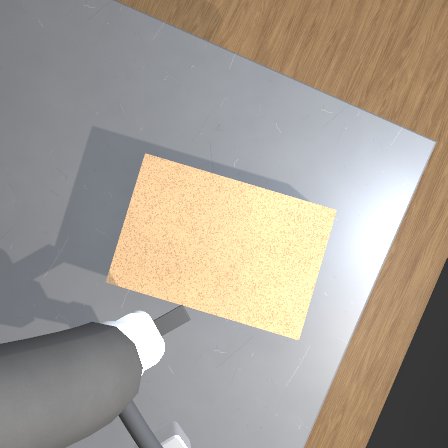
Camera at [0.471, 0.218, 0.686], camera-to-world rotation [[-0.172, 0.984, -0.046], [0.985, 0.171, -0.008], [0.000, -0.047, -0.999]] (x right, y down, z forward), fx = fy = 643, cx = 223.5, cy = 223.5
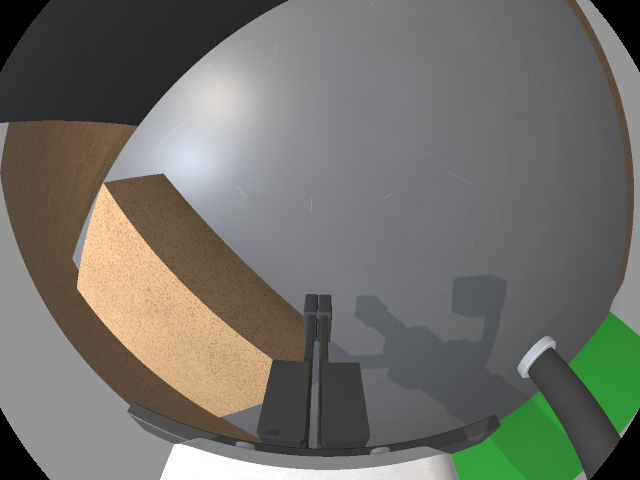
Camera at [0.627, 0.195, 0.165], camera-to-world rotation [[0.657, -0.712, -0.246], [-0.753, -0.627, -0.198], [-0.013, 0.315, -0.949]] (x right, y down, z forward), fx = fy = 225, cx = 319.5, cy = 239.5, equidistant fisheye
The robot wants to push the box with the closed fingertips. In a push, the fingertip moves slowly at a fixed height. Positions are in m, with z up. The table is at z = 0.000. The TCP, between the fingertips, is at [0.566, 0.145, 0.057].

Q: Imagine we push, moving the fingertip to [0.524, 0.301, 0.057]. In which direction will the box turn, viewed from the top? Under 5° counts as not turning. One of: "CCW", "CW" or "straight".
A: CCW

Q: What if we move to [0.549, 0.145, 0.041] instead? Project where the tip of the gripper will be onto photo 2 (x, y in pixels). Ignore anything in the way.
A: [302, 309]

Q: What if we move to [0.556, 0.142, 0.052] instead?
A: [311, 315]
